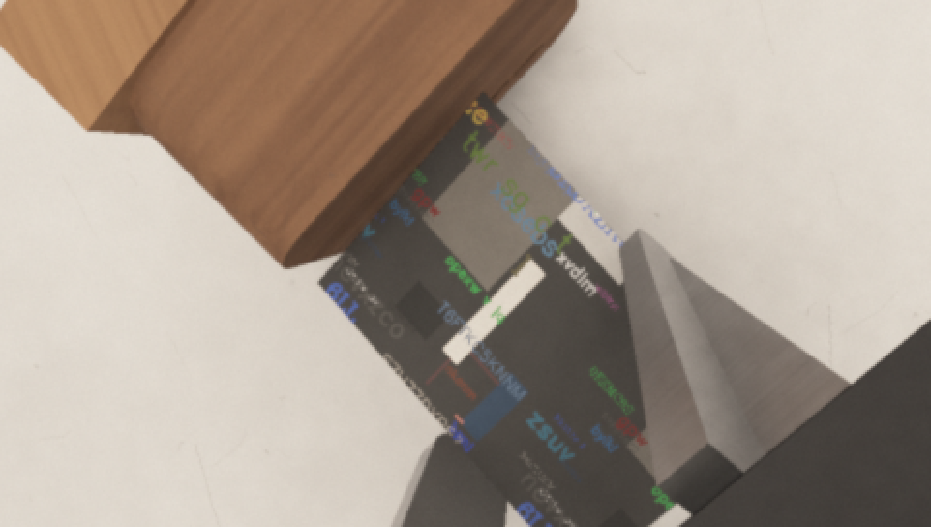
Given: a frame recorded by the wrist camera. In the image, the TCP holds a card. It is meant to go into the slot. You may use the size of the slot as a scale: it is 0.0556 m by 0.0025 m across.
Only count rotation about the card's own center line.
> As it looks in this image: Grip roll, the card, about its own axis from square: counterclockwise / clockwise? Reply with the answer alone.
clockwise
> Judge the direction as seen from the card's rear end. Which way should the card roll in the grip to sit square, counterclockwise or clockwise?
counterclockwise
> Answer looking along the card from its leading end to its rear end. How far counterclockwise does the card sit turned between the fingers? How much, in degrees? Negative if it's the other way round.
+4
